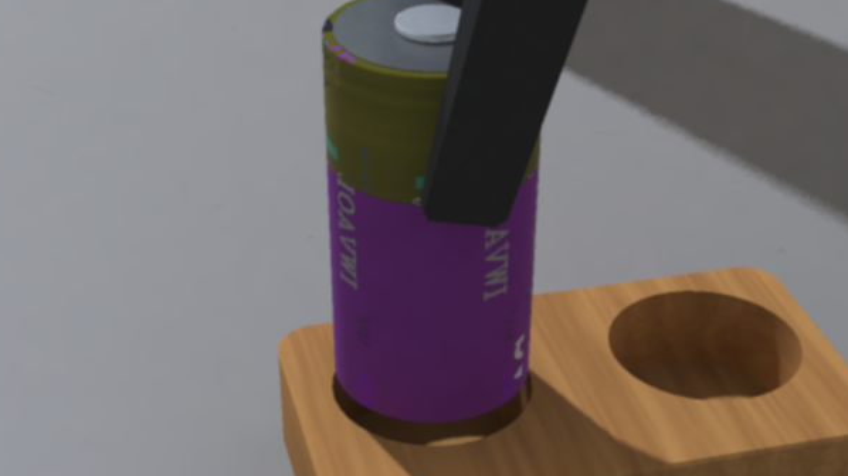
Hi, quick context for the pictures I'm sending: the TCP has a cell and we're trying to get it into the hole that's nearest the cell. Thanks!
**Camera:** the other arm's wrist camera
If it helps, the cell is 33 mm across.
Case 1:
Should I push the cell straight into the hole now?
Yes. It's lined up and straight, so guide it straight in.

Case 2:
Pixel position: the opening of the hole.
(432, 383)

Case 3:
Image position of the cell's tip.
(431, 364)

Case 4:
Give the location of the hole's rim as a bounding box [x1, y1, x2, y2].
[332, 327, 532, 445]

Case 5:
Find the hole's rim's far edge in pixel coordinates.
(432, 326)

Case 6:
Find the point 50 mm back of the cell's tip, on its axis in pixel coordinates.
(433, 96)

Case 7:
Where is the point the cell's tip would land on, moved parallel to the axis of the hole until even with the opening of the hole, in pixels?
(431, 382)

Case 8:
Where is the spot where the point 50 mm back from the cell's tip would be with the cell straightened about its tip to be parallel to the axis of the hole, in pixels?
(434, 96)
